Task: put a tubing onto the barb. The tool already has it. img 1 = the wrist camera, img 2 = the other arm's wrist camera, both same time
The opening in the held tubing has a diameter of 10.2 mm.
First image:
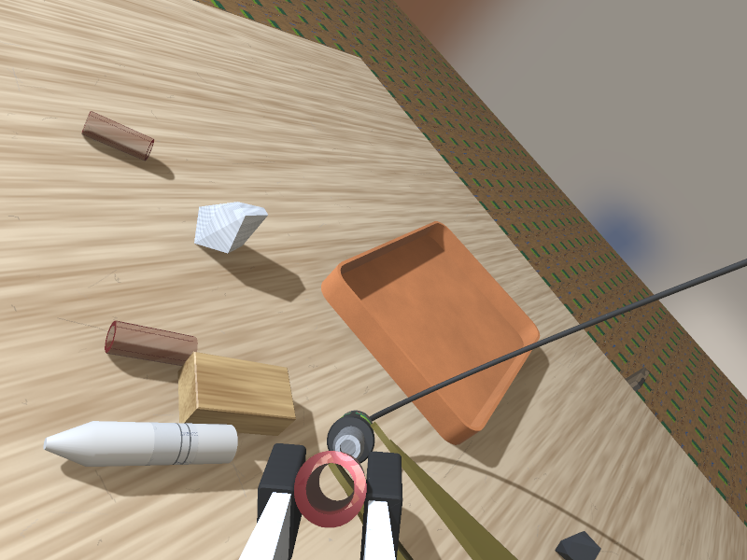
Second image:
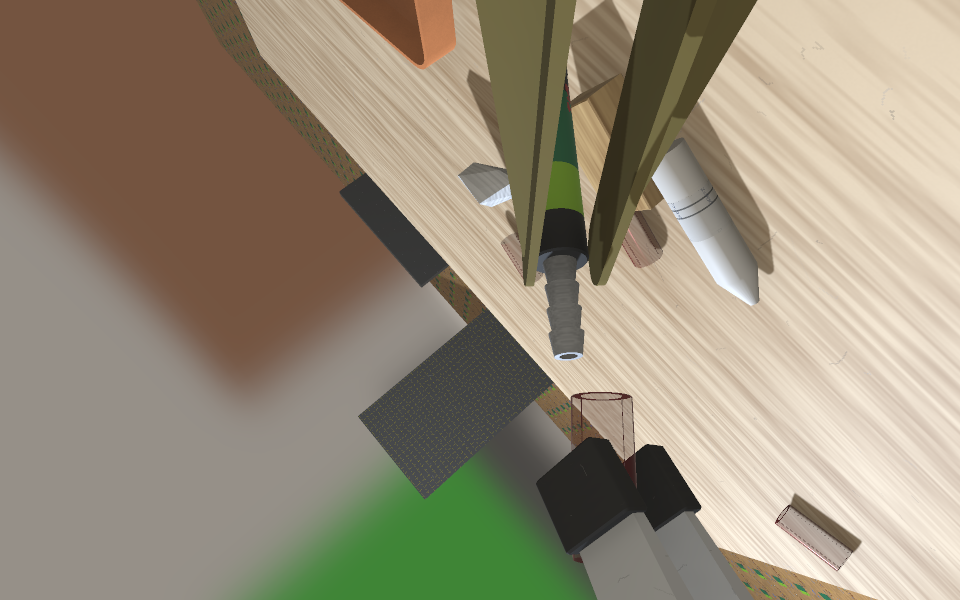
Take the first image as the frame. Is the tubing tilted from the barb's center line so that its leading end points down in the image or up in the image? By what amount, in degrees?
5.7° down
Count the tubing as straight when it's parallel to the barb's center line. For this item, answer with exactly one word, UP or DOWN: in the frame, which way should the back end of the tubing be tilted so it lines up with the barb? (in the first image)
DOWN
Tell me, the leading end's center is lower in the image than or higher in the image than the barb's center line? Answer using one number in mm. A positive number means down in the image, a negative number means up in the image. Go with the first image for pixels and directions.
+7.6
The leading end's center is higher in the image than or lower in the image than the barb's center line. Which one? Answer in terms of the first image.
lower
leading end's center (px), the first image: (337, 480)
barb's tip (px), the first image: (347, 447)
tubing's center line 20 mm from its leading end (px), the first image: (334, 484)
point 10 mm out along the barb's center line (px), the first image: (346, 451)
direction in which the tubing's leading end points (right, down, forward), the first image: [-0.02, 0.30, 0.95]
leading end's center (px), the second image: (601, 396)
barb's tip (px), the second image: (568, 356)
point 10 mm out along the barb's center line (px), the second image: (572, 393)
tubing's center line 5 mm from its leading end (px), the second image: (601, 416)
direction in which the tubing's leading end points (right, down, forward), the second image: [0.04, -0.95, 0.31]
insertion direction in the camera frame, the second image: [-0.03, -0.92, 0.38]
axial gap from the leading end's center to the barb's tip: 12.0 mm
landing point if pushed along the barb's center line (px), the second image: (595, 350)
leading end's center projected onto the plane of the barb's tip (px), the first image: (339, 474)
